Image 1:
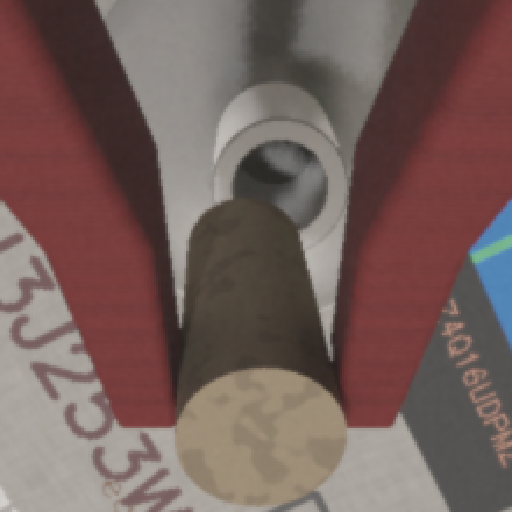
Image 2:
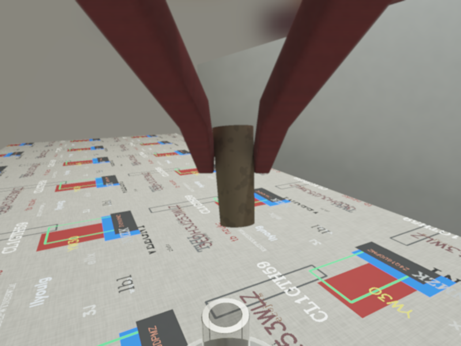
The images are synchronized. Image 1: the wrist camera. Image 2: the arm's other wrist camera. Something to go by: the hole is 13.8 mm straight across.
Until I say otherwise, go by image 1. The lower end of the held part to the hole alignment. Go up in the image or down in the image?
Down
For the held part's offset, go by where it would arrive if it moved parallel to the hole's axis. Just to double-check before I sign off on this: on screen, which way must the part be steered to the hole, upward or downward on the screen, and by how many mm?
Downward, 2.7 mm
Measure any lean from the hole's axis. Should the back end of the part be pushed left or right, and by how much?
Left, 2.3°
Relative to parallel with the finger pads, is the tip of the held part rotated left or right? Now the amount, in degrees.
Left, 2.8°
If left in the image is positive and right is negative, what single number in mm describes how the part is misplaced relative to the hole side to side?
+5.0 mm
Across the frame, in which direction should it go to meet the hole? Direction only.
right
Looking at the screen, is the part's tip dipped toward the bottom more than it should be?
No
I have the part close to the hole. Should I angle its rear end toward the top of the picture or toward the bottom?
Top
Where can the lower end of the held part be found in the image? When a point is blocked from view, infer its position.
(244, 251)
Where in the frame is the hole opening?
(280, 188)
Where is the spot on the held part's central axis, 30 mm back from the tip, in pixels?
(258, 412)
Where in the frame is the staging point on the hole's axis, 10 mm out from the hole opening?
(282, 205)
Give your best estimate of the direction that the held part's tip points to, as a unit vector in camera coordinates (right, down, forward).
[-0.05, -0.60, 0.80]
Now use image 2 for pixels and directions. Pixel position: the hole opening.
(225, 314)
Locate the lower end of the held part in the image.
(237, 223)
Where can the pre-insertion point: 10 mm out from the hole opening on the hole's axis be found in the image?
(225, 293)
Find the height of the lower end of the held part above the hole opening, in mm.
41.3 mm
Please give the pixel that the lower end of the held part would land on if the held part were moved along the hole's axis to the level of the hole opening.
(238, 319)
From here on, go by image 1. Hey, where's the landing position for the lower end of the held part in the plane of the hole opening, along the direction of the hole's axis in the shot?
(244, 170)
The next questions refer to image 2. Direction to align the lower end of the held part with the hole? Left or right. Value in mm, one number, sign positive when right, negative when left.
-5.0
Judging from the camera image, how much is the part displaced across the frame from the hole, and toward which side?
5.0 mm toward the right
